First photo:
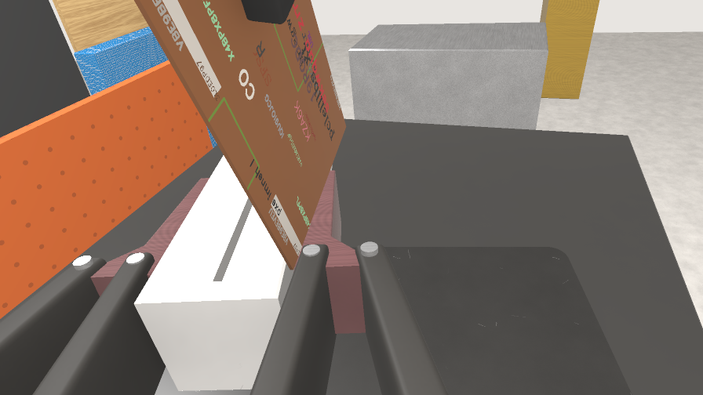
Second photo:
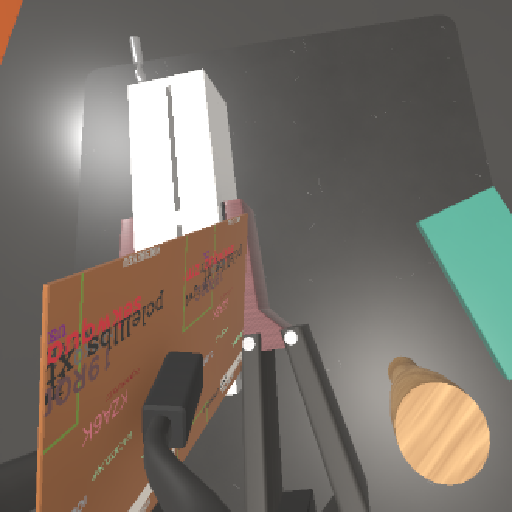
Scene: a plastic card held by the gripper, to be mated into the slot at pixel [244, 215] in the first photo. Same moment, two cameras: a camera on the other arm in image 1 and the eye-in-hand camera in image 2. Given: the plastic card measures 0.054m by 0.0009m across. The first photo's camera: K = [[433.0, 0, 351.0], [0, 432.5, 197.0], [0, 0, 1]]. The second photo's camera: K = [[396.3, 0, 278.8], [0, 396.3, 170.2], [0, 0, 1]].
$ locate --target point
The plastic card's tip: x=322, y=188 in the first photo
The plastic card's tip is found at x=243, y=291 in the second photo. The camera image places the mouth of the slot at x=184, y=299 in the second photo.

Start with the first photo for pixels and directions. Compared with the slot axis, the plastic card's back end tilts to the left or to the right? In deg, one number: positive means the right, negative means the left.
-10
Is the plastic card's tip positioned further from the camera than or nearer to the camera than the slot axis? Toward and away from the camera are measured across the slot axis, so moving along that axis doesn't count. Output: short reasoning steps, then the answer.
The first photo: leading end at x=322, y=188, slot at x=244, y=215
The second photo: leading end at x=243, y=291, slot at x=184, y=299
Let g be the gap along the axis, d the offset away from the first photo's camera, and s the offset to the right in the first photo
s ≈ 23.4 mm
In the first photo it looks 1.7 mm out along the axis: 0.84 g + 0.54 d - 0.06 s = 1.7
In the second photo it looks -0.1 mm across the axis (down is positive): -0.95 d - 0.31 s = -0.1
Solving: g = 8.5 mm, d = -7.5 mm
Answer: nearer
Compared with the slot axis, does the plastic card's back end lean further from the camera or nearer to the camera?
nearer
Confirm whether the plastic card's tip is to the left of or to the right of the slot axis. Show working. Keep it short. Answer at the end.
Leading end at x=322, y=188, slot at x=244, y=215
Gap along the axis ≈ 8.3 mm
Pushed straight in, it lands at x=325, y=212
Its miss has a component of 80.2 px to the right
Scale that way ≈ 3.42 px/mm
Offset = 80.2 / 3.42 = 23.5 mm
Answer: right
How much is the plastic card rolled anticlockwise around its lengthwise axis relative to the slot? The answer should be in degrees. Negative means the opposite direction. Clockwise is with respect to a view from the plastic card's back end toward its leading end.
-14
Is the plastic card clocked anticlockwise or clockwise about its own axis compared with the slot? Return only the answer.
clockwise
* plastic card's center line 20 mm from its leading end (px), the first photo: x=301, y=134
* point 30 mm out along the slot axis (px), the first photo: x=218, y=122
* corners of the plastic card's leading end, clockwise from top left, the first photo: x=342, y=129, x=345, y=129, x=295, y=265, x=292, y=265
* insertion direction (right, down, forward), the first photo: [0.09, 0.84, 0.54]
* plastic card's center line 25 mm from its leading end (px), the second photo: x=215, y=318
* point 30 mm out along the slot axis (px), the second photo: x=145, y=303
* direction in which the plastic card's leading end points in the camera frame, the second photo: [0.22, 0.00, 0.97]
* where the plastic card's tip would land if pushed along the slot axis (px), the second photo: x=249, y=291
